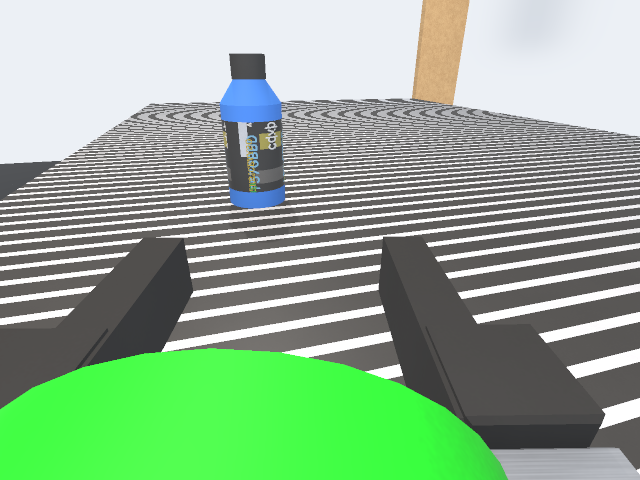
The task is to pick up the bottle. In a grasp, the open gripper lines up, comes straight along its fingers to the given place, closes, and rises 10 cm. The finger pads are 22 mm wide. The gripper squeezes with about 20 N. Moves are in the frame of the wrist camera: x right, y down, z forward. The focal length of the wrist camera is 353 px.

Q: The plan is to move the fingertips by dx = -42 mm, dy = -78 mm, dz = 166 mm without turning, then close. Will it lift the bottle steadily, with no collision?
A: No

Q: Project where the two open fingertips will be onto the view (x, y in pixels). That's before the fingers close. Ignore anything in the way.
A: [213, 154] and [295, 154]
